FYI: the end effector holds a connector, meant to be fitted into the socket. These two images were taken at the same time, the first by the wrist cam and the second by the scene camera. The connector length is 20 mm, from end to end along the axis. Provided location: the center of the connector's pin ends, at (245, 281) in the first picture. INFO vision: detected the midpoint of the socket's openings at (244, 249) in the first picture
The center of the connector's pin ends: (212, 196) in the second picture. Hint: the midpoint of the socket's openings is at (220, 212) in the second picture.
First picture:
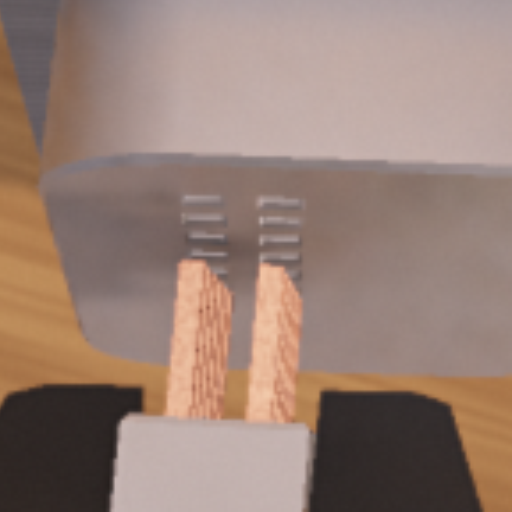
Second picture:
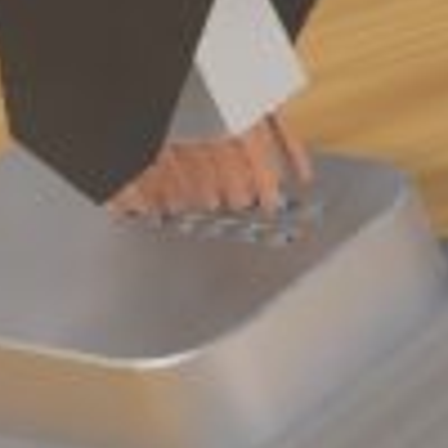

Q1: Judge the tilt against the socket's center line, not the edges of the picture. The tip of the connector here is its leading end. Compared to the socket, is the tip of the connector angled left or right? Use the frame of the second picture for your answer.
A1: Right.
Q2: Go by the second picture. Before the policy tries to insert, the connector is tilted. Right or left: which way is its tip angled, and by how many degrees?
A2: Right, 3.4 degrees
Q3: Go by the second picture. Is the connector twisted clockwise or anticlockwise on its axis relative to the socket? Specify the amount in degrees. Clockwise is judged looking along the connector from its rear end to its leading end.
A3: 2.5° anticlockwise
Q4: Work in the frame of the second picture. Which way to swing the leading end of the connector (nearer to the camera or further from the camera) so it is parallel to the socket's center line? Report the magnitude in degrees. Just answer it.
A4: 7.3° further
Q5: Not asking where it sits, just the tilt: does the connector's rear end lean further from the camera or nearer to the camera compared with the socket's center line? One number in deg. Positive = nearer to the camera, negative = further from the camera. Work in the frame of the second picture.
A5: -7.3
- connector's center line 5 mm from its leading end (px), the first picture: (235, 397)
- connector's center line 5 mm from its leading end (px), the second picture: (183, 136)
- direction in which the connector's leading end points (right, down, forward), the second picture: [0.42, 0.88, 0.21]
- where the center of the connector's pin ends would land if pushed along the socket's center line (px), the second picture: (219, 214)
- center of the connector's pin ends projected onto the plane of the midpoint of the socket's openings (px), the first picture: (248, 248)
